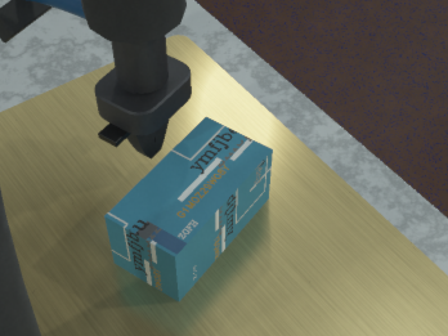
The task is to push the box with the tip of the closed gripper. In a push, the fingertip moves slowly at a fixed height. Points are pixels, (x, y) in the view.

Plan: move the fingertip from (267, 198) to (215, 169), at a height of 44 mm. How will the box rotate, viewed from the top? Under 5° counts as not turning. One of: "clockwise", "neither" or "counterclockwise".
counterclockwise
